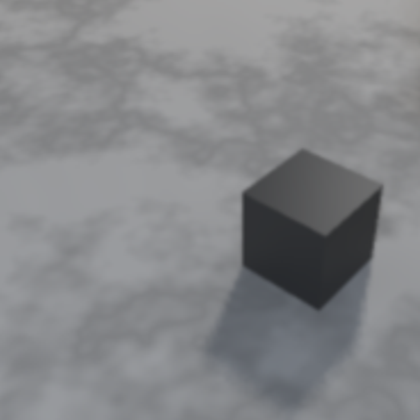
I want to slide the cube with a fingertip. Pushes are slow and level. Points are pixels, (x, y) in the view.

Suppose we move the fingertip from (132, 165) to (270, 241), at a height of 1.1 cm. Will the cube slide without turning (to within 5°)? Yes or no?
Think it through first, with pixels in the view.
In the view, it goes mostly right.
The center of mass is at (310, 226). Projected to the push's height, it's at (309, 233).
The push's line passes below the center of mass.
Pushing right, below the center of mass, turns it counterclockwise.
Answer: No
